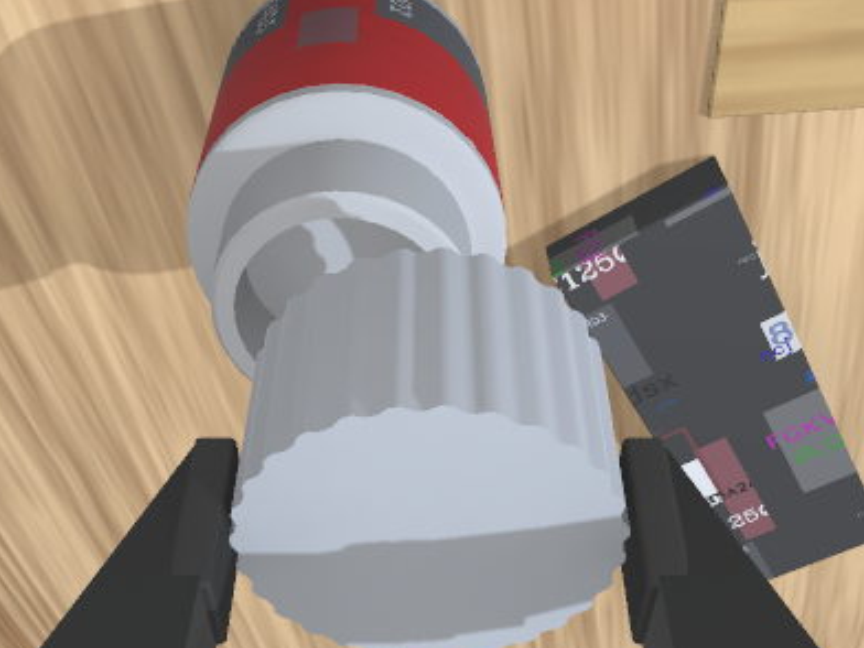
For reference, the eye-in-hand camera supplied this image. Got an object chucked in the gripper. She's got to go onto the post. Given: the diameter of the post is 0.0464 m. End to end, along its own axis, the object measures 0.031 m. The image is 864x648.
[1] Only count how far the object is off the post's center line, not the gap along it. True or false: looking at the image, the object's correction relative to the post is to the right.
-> False

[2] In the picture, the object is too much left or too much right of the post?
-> Too much right

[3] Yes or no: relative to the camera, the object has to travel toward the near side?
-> No

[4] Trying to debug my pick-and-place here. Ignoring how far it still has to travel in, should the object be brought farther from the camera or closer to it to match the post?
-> Farther

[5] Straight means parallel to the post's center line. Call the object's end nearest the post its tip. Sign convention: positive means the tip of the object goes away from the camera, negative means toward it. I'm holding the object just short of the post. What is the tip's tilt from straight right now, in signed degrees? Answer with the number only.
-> -4

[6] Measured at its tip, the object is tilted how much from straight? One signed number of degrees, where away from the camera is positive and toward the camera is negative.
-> -4°

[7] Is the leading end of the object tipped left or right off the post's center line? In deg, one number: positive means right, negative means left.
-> 1

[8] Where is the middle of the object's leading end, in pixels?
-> (429, 394)

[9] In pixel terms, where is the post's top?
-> (344, 317)

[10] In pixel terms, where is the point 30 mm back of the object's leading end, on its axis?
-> (429, 547)

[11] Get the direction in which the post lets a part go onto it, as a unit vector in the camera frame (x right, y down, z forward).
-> [-0.03, -0.72, 0.70]

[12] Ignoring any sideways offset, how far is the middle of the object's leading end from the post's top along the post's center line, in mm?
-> 26.4 mm

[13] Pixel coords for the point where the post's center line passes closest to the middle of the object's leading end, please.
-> (339, 415)

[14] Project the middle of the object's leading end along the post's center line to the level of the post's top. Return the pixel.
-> (425, 296)

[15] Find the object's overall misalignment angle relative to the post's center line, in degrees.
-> 4°
